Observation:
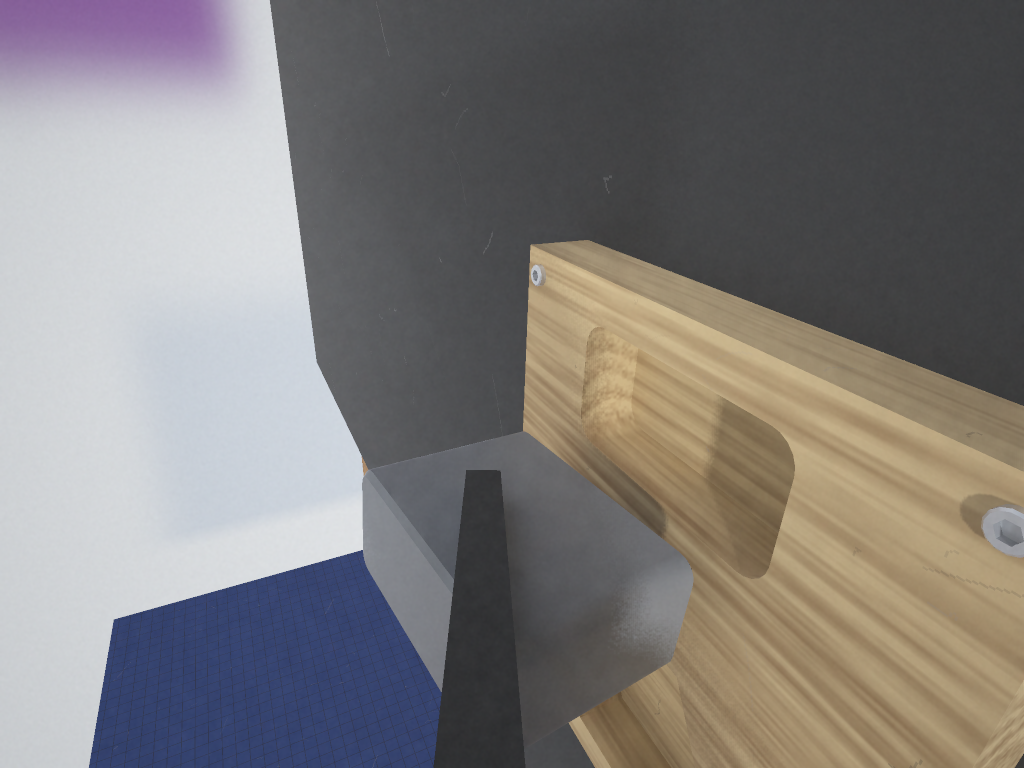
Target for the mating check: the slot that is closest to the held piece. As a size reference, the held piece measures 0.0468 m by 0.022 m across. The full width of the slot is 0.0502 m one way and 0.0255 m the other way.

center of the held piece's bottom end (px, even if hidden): (588, 533)
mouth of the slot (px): (662, 436)
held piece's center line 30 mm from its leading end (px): (443, 589)
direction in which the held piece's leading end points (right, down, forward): [0.83, -0.16, 0.53]
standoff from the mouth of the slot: 10.2 mm
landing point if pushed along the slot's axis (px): (633, 518)
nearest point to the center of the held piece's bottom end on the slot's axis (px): (612, 449)
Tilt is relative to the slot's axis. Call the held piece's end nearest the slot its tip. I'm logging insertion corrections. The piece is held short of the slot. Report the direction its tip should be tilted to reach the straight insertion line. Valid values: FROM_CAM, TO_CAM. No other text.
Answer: TO_CAM
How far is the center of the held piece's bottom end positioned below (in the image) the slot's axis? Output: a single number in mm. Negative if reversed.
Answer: 12.5
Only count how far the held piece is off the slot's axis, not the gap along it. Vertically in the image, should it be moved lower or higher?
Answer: Higher
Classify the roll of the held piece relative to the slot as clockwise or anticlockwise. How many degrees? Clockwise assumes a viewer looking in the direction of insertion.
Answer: clockwise, 1 deg
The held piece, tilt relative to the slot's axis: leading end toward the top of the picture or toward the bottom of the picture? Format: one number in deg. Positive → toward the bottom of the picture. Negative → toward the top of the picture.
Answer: -2
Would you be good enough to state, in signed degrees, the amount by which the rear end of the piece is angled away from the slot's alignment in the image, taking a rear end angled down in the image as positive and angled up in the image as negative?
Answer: +2°
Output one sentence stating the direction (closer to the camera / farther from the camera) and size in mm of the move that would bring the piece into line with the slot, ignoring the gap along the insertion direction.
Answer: Move it 16.8 mm closer to the camera.
